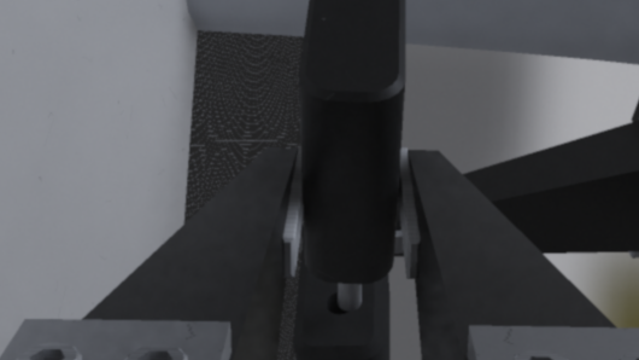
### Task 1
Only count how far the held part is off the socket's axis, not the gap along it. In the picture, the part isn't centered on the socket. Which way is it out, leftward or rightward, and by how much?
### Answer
Rightward, 2 mm
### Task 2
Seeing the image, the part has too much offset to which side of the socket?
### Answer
The right
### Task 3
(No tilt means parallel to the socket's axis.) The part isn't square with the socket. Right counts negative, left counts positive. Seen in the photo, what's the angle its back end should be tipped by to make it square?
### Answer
4.8°
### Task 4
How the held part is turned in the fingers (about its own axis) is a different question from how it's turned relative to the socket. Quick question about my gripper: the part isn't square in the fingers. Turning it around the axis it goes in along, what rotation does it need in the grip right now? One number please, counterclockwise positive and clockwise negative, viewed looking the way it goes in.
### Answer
1.8°
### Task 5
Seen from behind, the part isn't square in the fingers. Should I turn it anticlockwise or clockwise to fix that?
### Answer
anticlockwise
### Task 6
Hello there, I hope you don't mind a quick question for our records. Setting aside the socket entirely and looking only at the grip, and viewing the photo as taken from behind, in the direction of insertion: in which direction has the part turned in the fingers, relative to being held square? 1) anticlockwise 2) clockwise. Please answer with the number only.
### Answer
2
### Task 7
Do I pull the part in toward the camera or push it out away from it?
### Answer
Push it out away from the camera, 3 mm.
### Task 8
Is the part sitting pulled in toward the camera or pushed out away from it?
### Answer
Pulled in toward the camera, 3 mm.
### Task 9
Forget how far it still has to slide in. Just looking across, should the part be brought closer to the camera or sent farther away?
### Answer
farther away
